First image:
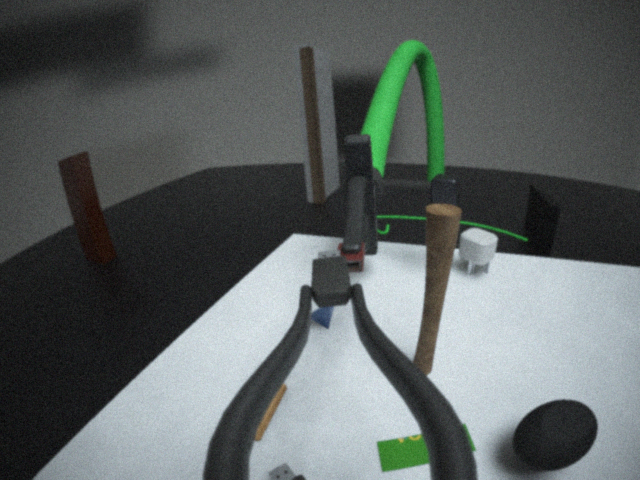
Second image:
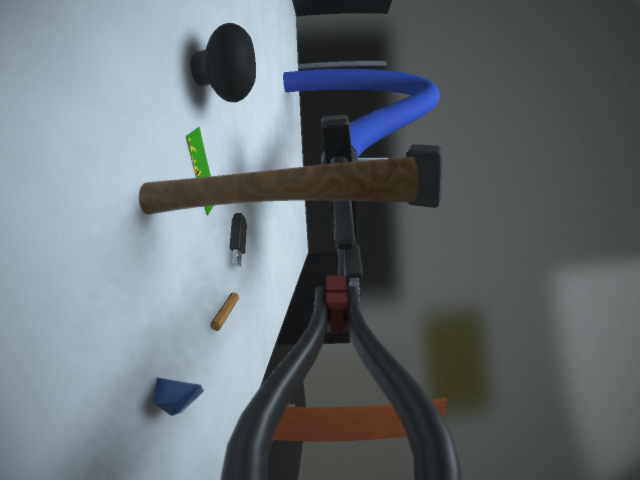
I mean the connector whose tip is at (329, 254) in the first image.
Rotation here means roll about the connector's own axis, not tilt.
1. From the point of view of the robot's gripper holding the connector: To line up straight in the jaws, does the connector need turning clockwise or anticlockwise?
Clockwise
